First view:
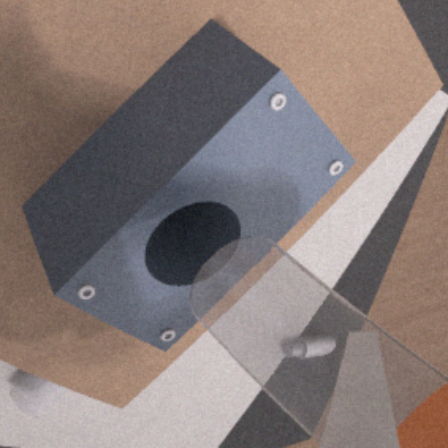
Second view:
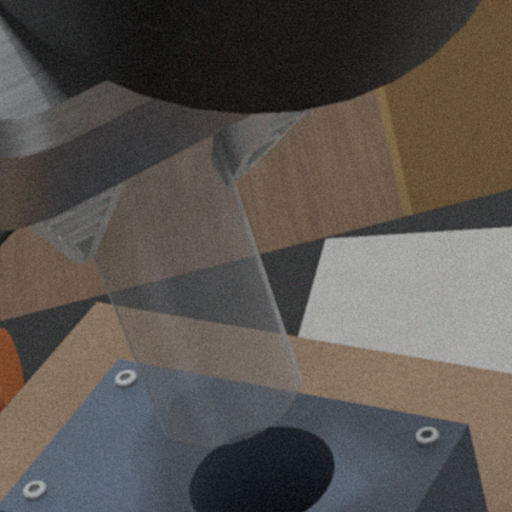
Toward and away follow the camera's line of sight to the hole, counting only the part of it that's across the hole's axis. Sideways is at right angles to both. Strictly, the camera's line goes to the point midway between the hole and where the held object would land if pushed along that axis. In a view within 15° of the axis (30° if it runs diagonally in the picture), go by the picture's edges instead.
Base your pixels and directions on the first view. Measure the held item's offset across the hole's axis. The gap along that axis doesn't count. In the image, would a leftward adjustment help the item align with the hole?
Yes
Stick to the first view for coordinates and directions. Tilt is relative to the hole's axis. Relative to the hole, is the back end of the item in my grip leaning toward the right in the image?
Yes
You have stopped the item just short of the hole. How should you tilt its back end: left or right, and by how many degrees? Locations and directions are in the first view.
Left, 5.8°
